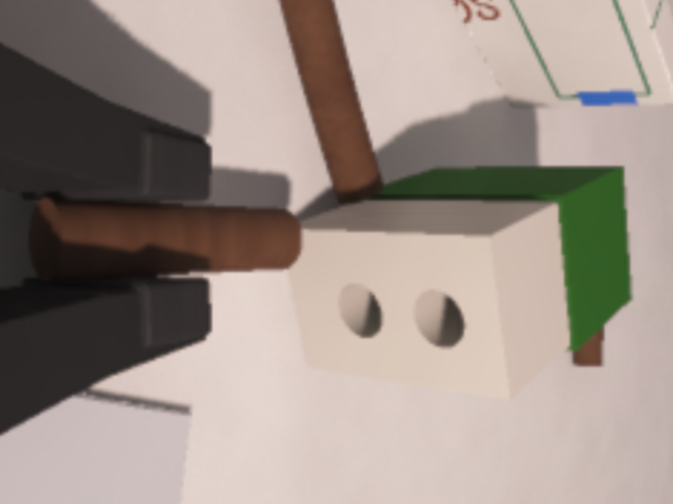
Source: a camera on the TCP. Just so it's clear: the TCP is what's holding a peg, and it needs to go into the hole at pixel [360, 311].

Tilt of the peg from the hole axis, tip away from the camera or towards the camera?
away

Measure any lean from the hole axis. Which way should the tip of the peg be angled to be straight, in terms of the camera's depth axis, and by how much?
Toward the camera, 6.3°

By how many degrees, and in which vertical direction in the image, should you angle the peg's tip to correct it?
13.8° up
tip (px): (281, 239)
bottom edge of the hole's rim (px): (372, 337)
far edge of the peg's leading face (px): (262, 248)
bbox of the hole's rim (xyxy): [338, 283, 382, 338]
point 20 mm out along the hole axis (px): (291, 348)
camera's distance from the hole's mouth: 15.5 cm
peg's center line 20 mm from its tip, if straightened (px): (200, 271)
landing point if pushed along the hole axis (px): (323, 223)
